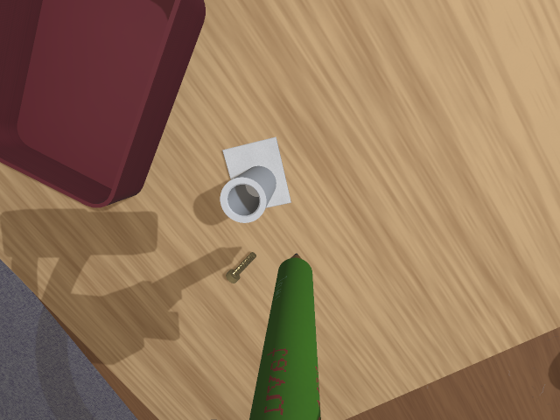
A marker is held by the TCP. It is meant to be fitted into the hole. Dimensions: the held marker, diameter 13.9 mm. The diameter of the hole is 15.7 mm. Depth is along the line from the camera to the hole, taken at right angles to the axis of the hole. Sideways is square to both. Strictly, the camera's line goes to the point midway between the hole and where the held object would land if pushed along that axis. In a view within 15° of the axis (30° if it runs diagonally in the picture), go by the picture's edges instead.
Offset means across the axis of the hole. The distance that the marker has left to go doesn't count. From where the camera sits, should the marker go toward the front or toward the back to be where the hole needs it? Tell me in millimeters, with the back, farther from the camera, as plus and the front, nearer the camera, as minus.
-12.5 mm
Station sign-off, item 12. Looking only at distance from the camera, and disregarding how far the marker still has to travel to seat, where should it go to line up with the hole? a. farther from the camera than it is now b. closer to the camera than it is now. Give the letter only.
b
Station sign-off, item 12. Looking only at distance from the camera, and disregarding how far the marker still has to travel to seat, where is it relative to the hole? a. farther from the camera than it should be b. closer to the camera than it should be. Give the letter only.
a
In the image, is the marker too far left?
No
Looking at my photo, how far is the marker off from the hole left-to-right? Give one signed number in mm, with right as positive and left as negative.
+32.7 mm
